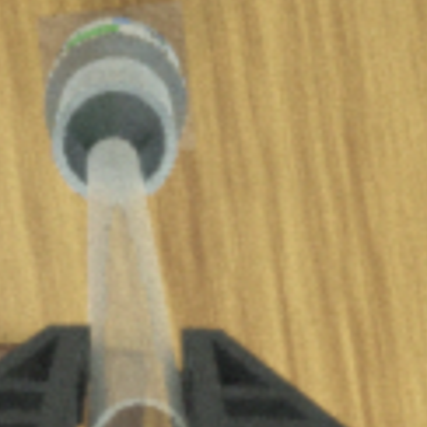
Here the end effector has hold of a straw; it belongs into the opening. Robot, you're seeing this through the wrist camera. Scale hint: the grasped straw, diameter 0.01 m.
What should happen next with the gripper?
Shift the straw 4.0 mm up in the image. Then push it straight in.

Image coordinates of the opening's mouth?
(114, 142)

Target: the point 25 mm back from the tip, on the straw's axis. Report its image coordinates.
(116, 197)

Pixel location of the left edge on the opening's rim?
(63, 143)

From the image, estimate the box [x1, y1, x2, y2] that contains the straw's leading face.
[86, 138, 138, 190]

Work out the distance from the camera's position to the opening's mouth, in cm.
25.2 cm

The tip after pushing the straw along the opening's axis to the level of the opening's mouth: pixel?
(112, 163)

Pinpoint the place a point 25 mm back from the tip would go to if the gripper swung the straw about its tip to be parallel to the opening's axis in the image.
(112, 197)

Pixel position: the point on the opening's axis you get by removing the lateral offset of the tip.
(114, 143)

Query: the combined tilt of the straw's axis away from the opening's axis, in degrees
2
